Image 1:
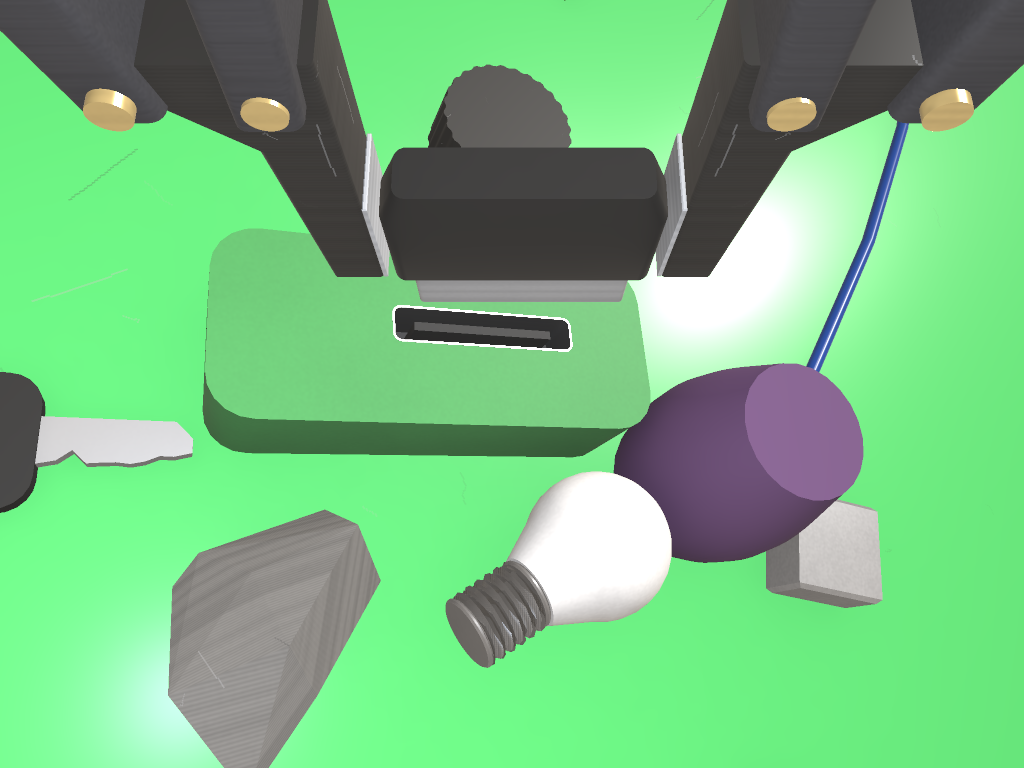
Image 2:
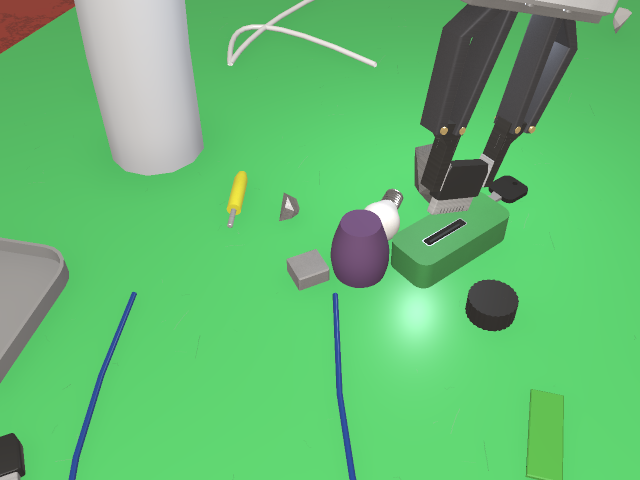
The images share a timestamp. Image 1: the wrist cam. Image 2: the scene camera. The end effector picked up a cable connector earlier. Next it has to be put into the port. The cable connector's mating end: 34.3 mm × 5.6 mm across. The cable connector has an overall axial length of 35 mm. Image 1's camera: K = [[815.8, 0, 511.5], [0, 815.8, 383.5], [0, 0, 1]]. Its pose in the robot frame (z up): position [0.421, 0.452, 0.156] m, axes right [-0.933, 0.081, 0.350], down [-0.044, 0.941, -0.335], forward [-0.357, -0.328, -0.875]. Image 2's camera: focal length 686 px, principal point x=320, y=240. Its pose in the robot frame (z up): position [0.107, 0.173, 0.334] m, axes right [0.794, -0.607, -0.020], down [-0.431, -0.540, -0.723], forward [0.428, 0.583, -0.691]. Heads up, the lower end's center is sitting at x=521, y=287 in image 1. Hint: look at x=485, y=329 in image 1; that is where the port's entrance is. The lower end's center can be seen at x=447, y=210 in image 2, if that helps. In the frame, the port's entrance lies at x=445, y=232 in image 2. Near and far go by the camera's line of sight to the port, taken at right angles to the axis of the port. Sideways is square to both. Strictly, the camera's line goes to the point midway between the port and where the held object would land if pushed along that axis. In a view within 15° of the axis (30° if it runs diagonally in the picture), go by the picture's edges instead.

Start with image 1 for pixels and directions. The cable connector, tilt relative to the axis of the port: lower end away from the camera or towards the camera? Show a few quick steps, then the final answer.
Lower end at x=521, y=287
30 mm back along its center line: x=523, y=192
If it were straight, that would be at x=599, y=192
The difference has a component of 39.6 px towards the camera
At about 5.64 px/mm, that's 39.6 / 5.64 = 7.0 mm
Its top leans asin(7.0 / 30) = 13° that way, so its lower end points away from the camera
=> away
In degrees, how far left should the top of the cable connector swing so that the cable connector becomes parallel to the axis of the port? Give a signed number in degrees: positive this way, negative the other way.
-15
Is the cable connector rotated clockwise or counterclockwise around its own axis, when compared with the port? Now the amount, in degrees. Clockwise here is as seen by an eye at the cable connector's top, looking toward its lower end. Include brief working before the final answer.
Across its lower end, its midline runs from x=420, y=287 to x=621, y=287
Matched to the port, that would run from x=420, y=294 to x=621, y=280
So it's rolled about 5° clockwise
=> 5° clockwise
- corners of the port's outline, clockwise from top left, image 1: x=394, y=306, x=567, y=320, x=571, y=350, x=395, y=338
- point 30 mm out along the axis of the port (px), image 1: x=546, y=254
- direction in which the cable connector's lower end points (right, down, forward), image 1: [0.00, 0.32, 0.95]
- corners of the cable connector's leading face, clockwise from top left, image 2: x=426, y=210, x=462, y=206, x=468, y=210, x=431, y=215
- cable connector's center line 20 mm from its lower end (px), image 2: x=458, y=183
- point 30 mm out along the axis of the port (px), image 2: x=450, y=197
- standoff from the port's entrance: 18.6 mm
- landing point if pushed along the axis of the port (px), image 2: x=444, y=231
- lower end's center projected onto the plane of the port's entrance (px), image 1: x=485, y=330
